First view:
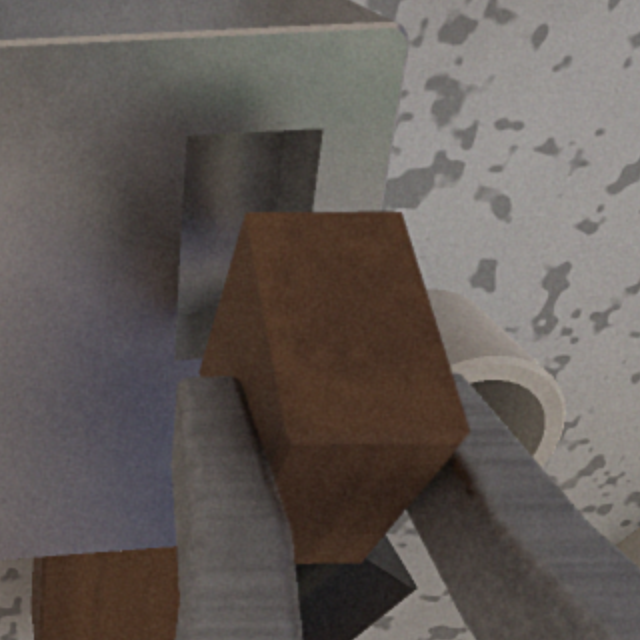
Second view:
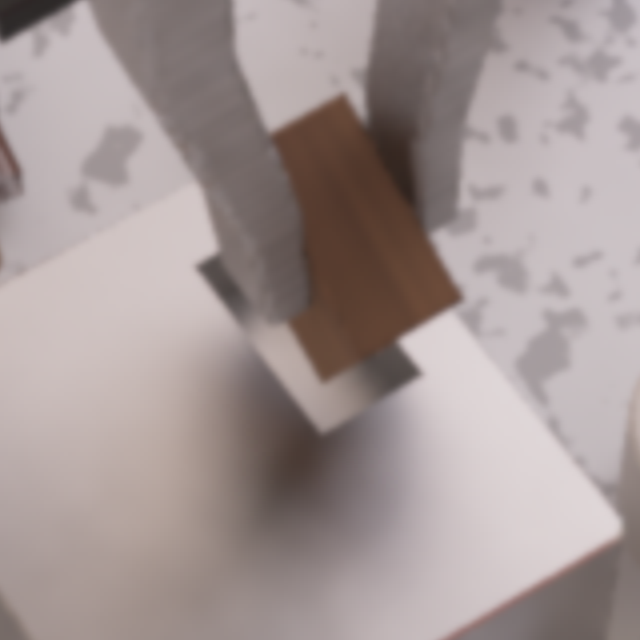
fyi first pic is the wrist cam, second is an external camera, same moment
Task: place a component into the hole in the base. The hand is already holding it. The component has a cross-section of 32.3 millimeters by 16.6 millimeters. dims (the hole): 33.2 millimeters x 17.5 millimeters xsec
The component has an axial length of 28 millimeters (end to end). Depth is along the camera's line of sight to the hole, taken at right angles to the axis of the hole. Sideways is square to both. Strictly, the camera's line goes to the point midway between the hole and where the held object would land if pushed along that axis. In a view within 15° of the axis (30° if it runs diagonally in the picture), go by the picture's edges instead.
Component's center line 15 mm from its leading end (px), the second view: (334, 238)
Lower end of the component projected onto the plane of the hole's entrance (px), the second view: (310, 312)
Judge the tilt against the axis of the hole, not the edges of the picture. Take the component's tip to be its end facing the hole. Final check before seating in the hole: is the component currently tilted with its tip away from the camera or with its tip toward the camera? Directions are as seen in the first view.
It is tilted with its tip 19.8° toward the camera.
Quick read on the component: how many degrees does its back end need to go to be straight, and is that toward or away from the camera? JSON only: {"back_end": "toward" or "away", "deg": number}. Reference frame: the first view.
{"back_end": "toward", "deg": 19.8}
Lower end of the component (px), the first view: (287, 295)
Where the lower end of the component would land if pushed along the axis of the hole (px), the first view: (252, 245)
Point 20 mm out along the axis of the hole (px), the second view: (310, 240)
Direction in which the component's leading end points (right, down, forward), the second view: [-0.18, 0.25, 0.95]
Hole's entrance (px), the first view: (244, 251)
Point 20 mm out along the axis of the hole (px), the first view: (293, 324)
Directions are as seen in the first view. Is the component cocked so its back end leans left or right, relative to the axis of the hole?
Left
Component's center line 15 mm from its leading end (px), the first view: (310, 405)
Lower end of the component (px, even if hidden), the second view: (312, 255)
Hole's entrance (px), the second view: (308, 319)
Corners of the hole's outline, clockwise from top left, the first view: (186, 135), (323, 128), (294, 352), (174, 360)
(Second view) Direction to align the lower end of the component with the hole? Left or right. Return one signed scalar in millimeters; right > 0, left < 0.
0
